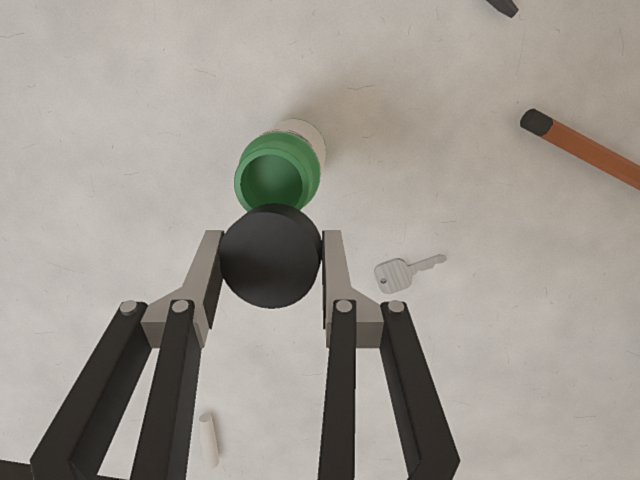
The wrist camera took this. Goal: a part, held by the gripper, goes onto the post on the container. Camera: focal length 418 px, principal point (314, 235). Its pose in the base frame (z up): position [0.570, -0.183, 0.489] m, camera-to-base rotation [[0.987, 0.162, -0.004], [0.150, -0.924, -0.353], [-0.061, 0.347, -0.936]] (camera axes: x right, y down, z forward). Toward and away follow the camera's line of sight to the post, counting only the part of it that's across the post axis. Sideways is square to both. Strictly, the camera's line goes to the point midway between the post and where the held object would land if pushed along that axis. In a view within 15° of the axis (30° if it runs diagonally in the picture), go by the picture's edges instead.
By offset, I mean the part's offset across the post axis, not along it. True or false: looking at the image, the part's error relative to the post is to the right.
True
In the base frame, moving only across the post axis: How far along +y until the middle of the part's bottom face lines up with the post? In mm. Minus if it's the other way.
21.9
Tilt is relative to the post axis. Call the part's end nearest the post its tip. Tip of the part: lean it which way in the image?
Left
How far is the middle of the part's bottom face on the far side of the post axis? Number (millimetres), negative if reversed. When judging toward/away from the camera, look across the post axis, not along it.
19.1
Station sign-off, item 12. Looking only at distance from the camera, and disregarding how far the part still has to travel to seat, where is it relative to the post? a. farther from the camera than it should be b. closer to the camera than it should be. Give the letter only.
a
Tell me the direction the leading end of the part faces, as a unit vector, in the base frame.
[0.07, -0.06, -1.00]
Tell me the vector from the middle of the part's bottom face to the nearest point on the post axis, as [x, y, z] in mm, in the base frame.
[-5.7, 21.9, 0.0]
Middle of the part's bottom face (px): (276, 248)
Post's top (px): (271, 186)
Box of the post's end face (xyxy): [235, 148, 307, 220]
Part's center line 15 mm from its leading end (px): (267, 262)
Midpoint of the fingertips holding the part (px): (274, 243)
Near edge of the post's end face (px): (286, 153)
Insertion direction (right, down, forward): [0.06, -0.35, 0.94]
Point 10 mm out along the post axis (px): (266, 192)
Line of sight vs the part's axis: 22 degrees
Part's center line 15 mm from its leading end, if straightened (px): (270, 265)
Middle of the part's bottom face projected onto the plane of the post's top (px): (279, 242)
